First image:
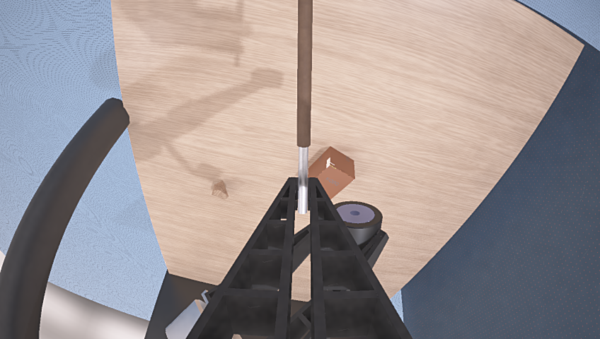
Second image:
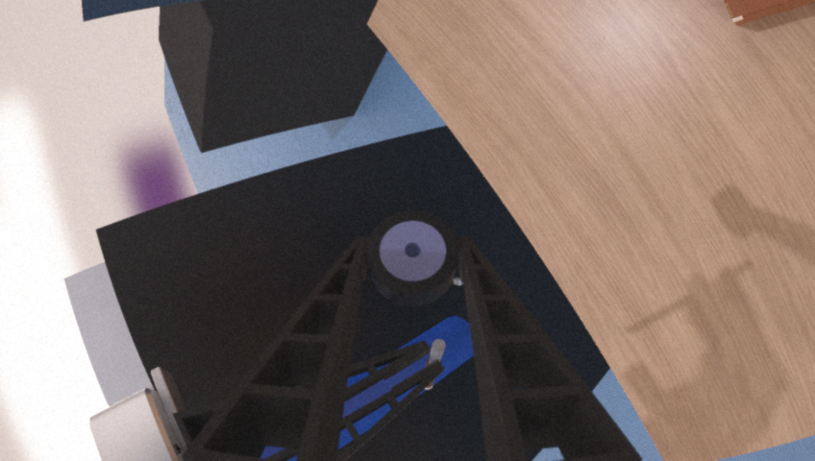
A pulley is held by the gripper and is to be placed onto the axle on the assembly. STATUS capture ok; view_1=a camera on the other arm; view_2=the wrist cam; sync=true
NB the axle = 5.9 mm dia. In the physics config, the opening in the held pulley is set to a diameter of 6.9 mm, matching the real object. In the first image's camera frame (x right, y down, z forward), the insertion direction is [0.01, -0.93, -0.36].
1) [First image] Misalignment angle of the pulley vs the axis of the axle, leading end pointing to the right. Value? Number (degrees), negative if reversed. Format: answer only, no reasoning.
0
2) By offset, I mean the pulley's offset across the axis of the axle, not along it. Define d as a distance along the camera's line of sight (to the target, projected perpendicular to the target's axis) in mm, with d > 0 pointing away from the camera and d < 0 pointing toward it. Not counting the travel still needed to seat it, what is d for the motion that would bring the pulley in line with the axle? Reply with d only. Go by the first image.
-13.1
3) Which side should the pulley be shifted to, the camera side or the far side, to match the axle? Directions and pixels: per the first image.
The camera side, 13.1 mm.
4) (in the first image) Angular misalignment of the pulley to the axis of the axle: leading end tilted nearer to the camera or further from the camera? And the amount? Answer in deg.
0°
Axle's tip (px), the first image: (302, 211)
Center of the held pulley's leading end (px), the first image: (355, 213)
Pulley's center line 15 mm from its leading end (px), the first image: (353, 231)
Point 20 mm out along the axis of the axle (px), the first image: (302, 237)
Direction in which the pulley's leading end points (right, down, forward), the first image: [0.01, -0.93, -0.36]
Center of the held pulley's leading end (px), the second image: (412, 266)
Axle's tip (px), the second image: (438, 345)
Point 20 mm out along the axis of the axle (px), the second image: (441, 334)
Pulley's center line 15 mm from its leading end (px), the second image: (412, 253)
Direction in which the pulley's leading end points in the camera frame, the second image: [0.01, 0.46, 0.89]
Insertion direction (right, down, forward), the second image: [0.01, 0.46, 0.89]
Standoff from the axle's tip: 5.9 mm
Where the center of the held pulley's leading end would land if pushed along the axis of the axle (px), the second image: (412, 271)
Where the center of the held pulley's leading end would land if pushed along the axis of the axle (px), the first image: (355, 205)
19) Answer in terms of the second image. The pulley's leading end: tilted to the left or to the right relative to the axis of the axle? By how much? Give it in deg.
0°
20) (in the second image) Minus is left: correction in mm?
15.1 mm
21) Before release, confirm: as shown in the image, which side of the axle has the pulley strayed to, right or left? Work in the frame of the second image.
Left
